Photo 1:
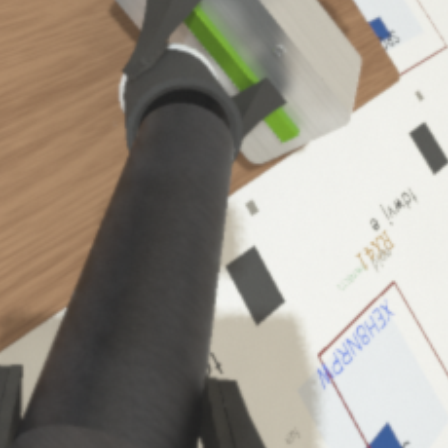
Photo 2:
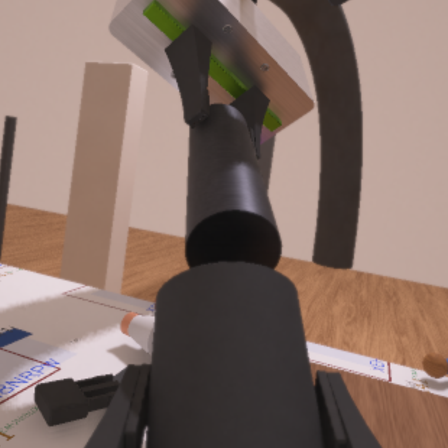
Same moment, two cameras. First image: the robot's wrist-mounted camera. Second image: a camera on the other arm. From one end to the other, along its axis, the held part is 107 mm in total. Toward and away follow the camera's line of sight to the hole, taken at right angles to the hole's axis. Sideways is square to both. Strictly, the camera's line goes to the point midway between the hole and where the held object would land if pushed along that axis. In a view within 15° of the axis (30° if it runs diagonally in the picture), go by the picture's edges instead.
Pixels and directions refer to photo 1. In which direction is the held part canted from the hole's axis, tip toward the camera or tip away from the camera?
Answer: Toward
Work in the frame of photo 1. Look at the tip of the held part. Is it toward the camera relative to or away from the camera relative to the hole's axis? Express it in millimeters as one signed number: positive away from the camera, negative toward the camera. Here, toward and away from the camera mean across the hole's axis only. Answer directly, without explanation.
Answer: -2.7
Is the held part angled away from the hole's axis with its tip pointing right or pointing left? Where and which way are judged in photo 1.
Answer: Right
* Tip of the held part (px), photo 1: (184, 146)
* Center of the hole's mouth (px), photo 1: (184, 135)
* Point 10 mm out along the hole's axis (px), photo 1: (188, 144)
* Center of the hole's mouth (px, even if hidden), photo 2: (226, 300)
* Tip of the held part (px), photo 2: (233, 251)
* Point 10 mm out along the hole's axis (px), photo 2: (225, 271)
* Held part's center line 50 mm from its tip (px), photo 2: (224, 180)
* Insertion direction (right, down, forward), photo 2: [0.03, 0.72, -0.69]
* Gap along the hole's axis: 17.4 mm
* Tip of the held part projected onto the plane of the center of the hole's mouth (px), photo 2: (237, 301)
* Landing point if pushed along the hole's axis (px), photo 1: (178, 129)
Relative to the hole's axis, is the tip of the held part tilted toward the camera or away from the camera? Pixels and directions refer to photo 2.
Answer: Toward
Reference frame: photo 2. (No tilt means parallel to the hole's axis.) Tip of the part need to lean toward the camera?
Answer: No
